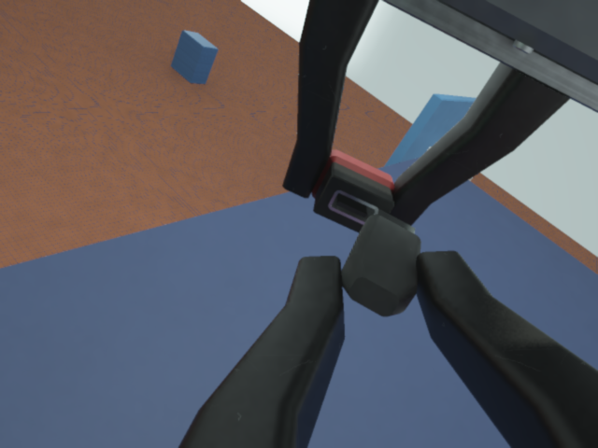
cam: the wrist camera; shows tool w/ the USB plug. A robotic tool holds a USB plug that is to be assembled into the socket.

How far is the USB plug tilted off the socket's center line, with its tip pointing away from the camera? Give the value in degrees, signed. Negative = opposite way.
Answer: 8
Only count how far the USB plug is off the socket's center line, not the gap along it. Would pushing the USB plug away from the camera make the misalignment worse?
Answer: Yes
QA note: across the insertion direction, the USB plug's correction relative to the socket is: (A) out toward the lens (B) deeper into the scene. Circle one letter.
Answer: A
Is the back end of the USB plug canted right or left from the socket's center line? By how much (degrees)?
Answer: left, 10 deg
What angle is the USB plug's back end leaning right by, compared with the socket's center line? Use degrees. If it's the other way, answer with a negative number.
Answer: -10
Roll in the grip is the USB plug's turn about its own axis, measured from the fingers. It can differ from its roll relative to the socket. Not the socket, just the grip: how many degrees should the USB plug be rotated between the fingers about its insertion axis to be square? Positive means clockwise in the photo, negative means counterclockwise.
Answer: -29°
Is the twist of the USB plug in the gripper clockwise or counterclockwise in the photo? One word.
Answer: clockwise
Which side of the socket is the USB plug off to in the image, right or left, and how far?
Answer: Right, 10.9 mm
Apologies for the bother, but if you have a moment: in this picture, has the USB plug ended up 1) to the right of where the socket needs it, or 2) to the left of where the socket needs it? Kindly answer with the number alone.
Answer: 1
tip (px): (393, 224)
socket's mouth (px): (353, 208)
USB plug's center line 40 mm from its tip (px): (376, 285)
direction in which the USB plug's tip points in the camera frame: [0.29, -0.33, 0.90]
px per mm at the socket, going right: 3.4
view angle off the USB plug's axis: 20 deg
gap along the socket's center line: 1.4 mm
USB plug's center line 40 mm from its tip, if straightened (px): (412, 304)
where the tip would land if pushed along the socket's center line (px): (393, 222)
